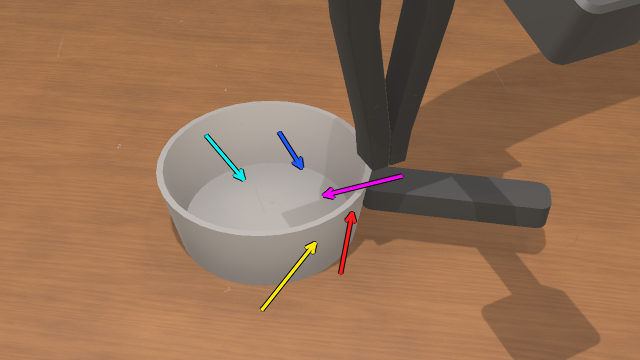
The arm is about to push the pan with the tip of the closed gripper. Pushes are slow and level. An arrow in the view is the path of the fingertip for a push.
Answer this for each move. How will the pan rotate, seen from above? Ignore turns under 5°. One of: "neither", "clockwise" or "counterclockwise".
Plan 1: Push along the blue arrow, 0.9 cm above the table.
clockwise
